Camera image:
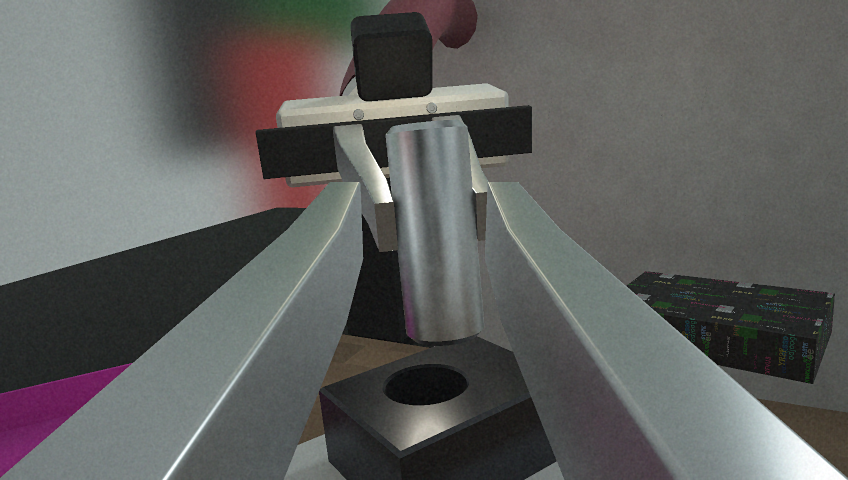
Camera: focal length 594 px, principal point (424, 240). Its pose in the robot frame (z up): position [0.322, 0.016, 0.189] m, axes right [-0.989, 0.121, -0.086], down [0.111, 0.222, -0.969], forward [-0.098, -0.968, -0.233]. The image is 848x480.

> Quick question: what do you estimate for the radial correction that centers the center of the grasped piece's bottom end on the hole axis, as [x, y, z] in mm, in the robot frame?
[8.0, 8.5, 0.0]

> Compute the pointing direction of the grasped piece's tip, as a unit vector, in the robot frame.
[0.00, 0.09, -1.00]

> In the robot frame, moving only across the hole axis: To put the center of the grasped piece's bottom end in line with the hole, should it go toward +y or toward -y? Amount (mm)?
+y, 8.5 mm

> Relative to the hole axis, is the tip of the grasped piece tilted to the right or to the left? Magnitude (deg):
right, 0.5 degrees

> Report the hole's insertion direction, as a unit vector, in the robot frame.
[0.00, 0.00, -1.00]

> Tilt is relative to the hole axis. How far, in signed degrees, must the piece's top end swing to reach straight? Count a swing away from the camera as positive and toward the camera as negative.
-5.4°

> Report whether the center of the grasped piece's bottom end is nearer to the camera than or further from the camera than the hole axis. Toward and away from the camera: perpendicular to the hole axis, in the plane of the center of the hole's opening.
further

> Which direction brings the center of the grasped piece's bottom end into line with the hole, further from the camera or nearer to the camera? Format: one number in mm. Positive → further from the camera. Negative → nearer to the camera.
-9.3

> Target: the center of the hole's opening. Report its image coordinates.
(425, 383)

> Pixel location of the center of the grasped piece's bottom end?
(445, 335)

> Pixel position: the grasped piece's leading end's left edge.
(413, 338)

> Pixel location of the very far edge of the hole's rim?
(425, 365)

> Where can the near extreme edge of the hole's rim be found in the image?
(426, 403)

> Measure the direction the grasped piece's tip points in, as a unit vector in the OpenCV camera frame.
[0.10, 0.99, 0.14]

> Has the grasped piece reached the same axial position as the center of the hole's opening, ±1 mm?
no

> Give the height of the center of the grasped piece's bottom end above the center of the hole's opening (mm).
10.4 mm

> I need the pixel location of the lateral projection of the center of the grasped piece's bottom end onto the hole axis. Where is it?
(422, 349)

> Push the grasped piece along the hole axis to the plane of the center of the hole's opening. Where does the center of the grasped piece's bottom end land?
(448, 366)
